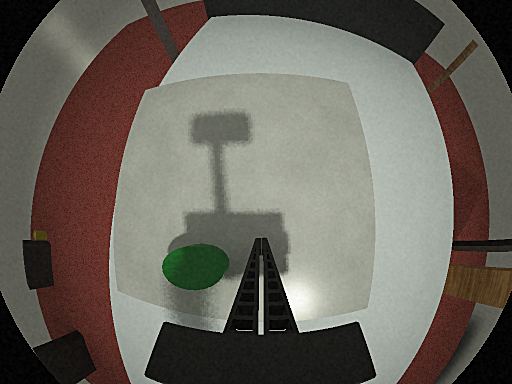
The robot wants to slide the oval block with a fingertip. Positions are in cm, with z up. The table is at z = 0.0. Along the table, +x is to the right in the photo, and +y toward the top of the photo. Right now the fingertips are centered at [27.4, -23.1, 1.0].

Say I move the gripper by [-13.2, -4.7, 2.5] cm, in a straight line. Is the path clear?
No.
